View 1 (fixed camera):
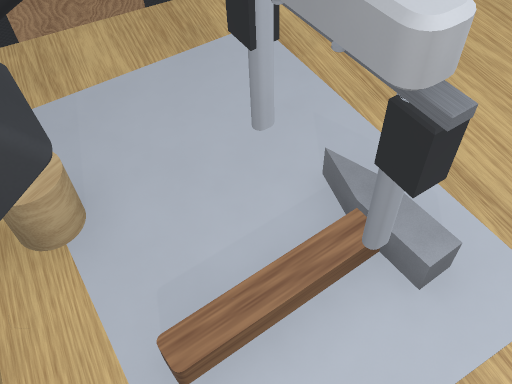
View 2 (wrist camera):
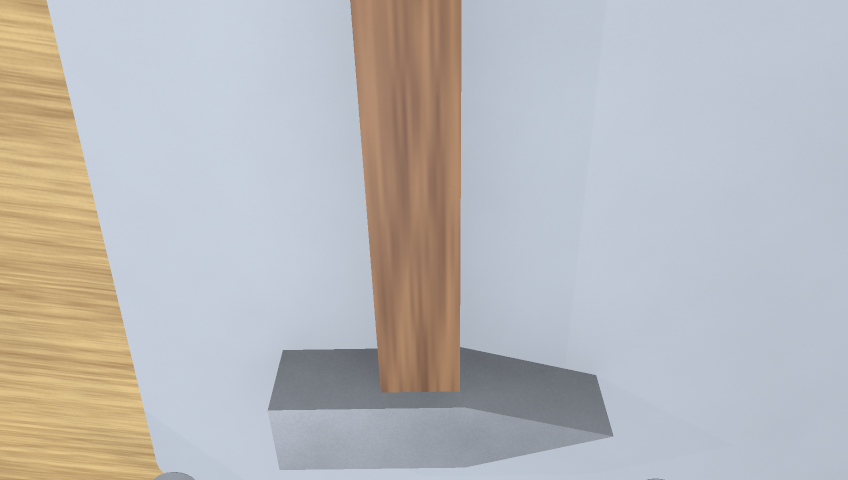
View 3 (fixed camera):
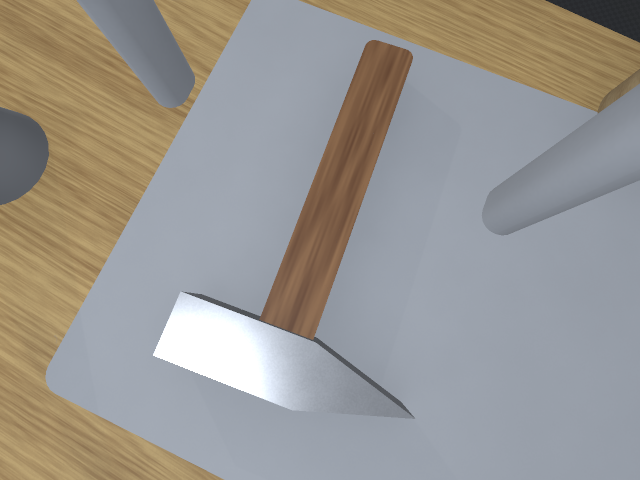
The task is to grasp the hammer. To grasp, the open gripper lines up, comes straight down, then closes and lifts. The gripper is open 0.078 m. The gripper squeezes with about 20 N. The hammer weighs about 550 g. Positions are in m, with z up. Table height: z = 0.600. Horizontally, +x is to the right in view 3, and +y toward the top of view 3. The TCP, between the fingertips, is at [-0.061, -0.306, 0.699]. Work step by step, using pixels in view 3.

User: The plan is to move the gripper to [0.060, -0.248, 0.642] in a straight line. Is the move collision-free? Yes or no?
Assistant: Path of the gripper's tip: [332, 147] to [611, 77]
Height above the table: 0.099 m to 0.042 m
After 0.133 m, a finger hits the cylinder at [628, 149].
Answer: No
